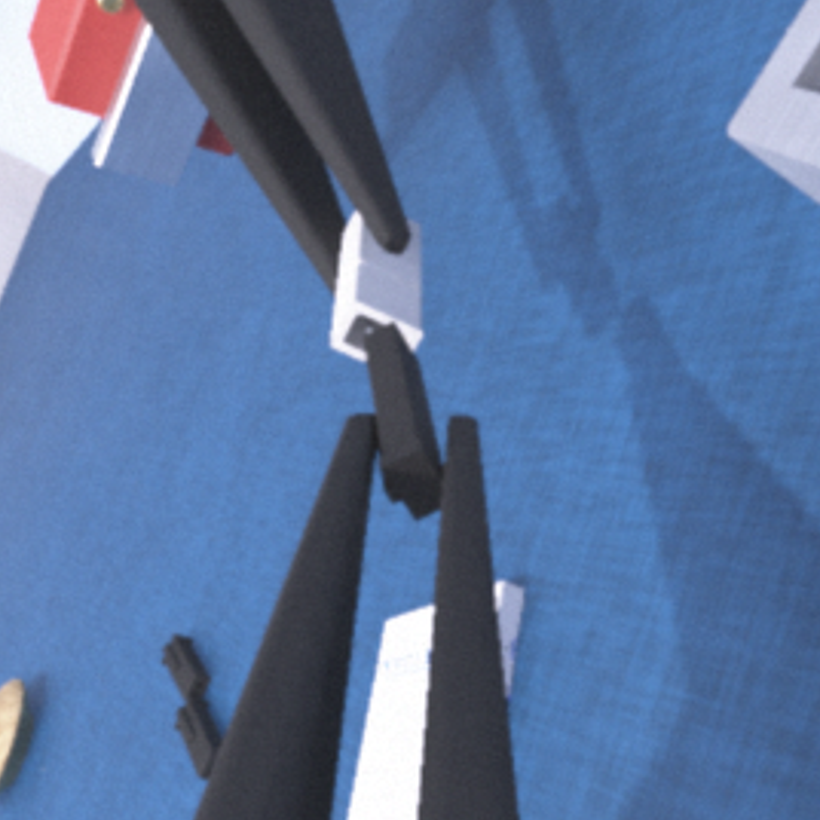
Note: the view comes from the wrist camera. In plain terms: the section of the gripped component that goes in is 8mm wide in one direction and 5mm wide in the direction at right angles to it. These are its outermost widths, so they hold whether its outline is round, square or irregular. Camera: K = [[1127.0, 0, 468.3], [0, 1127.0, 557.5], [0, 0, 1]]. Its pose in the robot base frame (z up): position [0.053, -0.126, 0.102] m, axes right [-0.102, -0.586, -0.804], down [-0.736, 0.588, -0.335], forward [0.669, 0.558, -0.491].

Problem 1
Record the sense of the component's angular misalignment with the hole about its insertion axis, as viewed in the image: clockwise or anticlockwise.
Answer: clockwise
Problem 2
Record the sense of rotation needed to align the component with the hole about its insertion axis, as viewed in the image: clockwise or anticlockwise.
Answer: anticlockwise
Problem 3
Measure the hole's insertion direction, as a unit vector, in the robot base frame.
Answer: [0.99, 0.09, -0.14]
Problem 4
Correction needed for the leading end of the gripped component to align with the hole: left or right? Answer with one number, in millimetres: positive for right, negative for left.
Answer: -2.1
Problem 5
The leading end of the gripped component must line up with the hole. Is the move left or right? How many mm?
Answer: left, 2.1 mm
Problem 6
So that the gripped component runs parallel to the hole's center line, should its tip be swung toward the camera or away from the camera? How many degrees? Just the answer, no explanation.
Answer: away, 4°
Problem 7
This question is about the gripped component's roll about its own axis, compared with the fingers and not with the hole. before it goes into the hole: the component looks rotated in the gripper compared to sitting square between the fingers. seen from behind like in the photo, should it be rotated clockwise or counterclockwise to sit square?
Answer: clockwise
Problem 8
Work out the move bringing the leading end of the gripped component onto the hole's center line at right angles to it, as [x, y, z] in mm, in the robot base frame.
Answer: [-0.3, 3.7, 0.3]
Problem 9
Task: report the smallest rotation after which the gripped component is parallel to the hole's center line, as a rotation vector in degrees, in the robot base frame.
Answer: [-1, 8, 0]
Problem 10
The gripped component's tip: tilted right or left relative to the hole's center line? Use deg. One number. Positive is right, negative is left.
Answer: -7
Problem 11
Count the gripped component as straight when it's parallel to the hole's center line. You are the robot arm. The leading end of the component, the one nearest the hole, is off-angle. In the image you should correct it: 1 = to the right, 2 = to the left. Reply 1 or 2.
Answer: 1
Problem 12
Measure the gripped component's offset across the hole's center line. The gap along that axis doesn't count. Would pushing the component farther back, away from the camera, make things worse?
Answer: No
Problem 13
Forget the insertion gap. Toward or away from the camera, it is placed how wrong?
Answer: Too much toward the camera
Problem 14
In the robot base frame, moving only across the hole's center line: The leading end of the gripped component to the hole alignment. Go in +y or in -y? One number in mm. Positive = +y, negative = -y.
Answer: 3.7
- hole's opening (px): (376,339)
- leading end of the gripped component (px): (391,349)
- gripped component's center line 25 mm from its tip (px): (414,464)
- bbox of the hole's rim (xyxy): [341, 311, 411, 366]
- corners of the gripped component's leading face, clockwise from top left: (360,335), (393,318), (420,362), (388,378)
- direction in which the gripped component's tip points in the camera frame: [-0.16, -0.68, 0.71]
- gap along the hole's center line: 8.3 mm
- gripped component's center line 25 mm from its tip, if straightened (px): (387,451)
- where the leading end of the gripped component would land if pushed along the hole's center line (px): (391,320)
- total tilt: 8°
